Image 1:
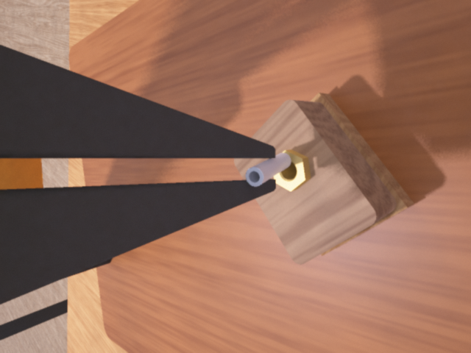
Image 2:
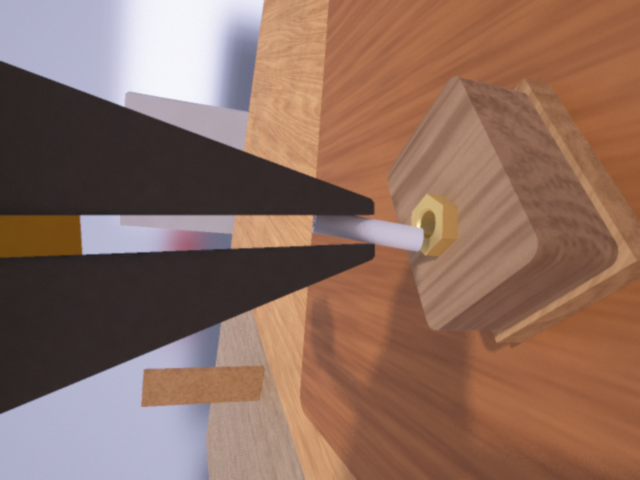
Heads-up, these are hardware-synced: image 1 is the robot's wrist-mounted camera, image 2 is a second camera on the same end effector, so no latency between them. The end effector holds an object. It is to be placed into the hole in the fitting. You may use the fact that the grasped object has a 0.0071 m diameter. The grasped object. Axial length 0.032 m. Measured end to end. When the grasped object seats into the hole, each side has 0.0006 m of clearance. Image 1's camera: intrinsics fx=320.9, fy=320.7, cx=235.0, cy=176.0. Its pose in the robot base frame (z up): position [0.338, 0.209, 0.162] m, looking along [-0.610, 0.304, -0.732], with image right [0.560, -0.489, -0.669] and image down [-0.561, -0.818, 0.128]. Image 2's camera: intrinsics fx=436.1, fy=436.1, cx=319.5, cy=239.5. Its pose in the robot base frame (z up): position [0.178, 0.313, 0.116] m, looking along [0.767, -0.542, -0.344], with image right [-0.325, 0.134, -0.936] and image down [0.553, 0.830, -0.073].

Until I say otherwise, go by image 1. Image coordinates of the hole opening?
(287, 170)

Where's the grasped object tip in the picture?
(283, 160)

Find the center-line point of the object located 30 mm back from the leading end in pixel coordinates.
(256, 175)

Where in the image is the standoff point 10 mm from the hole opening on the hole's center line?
(274, 173)

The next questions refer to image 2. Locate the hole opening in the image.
(426, 224)

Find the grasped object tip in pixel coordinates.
(419, 239)

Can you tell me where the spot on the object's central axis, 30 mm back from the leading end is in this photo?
(319, 221)

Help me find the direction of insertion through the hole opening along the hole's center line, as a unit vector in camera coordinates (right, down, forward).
[0.94, 0.07, 0.34]

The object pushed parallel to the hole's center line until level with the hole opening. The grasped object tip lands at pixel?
(425, 240)

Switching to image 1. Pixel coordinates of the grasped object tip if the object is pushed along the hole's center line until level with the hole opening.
(286, 160)

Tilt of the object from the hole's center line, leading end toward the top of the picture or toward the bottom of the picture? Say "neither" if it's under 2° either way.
up

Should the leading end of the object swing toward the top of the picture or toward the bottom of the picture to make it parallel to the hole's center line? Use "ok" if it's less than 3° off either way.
down

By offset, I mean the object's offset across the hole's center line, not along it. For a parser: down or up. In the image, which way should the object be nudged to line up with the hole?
down

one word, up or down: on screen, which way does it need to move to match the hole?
down

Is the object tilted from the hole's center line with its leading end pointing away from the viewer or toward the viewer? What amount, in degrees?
away, 14°

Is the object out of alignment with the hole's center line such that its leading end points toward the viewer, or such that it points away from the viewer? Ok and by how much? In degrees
away, 14°
